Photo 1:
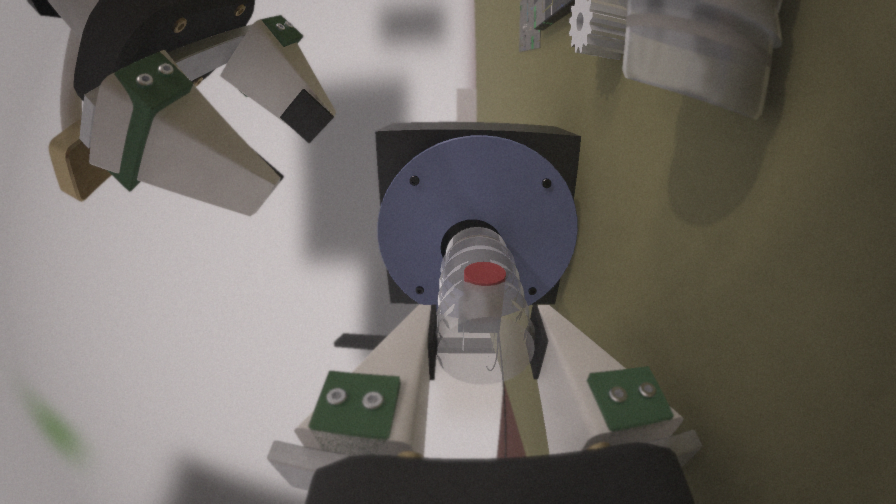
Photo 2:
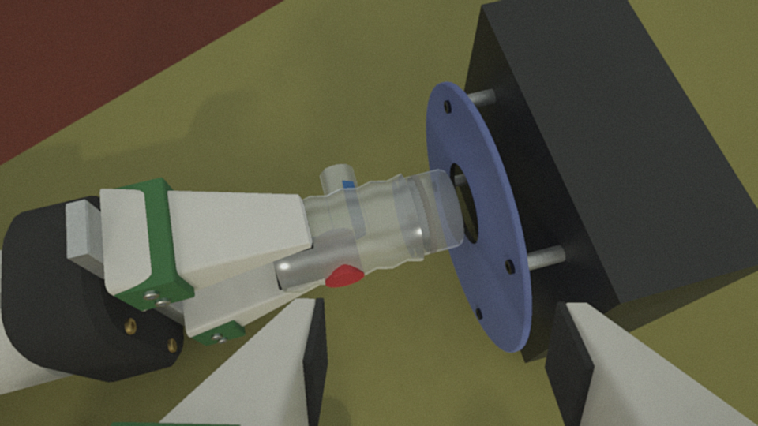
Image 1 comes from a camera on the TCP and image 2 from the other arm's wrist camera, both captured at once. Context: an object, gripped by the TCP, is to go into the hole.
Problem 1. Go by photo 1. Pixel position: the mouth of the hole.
[471, 248]
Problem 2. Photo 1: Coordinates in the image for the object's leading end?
[476, 254]
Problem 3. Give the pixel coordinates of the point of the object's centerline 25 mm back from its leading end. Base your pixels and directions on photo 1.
[479, 282]
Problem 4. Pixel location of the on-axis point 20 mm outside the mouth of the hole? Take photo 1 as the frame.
[473, 269]
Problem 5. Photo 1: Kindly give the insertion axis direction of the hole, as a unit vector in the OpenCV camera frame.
[0.03, -0.46, 0.89]
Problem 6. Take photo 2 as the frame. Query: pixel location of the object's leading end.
[450, 206]
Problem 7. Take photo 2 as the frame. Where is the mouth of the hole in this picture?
[463, 203]
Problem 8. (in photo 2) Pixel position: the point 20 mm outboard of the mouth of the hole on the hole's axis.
[411, 216]
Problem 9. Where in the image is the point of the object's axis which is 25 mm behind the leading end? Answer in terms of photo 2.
[386, 223]
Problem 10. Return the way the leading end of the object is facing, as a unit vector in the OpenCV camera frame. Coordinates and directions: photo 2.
[0.97, -0.25, 0.09]
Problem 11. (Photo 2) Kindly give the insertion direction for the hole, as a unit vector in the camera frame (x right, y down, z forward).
[0.97, -0.25, 0.09]
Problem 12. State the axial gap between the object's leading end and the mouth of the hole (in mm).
4.3
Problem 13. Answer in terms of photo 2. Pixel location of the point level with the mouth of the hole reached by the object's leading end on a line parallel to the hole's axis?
[461, 204]
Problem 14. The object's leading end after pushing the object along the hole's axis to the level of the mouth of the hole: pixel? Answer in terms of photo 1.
[476, 249]
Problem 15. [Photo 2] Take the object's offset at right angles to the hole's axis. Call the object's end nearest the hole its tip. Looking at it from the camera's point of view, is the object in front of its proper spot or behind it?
behind
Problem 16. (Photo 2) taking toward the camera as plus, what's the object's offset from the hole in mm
-2.3 mm
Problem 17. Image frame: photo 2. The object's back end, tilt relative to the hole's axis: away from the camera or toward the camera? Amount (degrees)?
0°
